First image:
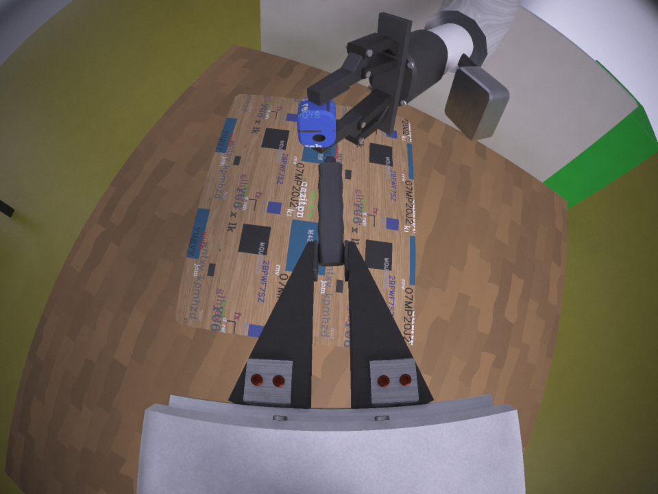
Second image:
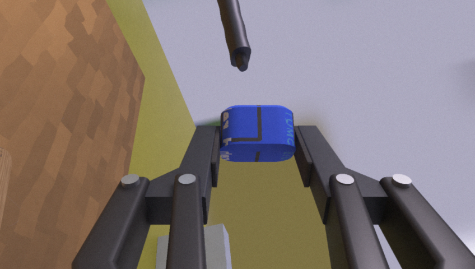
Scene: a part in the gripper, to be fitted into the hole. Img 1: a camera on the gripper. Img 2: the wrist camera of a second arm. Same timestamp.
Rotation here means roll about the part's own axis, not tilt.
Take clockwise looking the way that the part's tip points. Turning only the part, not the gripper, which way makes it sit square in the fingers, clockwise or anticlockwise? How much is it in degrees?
6° clockwise
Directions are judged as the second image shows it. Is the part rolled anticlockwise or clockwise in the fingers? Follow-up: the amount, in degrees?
6° clockwise
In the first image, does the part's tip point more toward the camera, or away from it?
Away
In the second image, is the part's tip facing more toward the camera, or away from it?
Toward
